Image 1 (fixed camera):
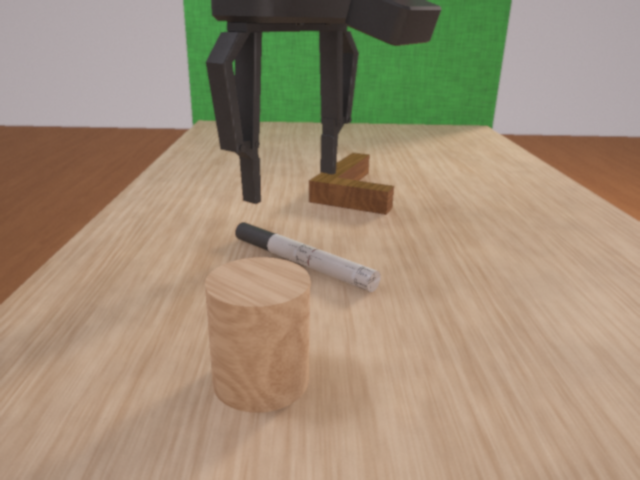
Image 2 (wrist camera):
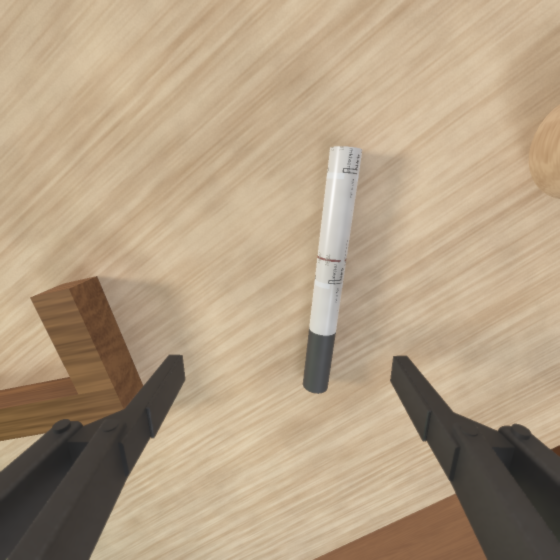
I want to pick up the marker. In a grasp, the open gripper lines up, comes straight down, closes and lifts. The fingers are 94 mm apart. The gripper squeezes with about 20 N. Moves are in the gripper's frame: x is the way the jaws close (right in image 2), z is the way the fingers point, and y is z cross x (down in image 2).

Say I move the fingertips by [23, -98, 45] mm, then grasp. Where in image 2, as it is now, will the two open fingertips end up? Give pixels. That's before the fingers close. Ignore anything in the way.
[239, 146] and [428, 144]

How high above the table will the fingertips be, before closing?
8 mm

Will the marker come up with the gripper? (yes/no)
yes
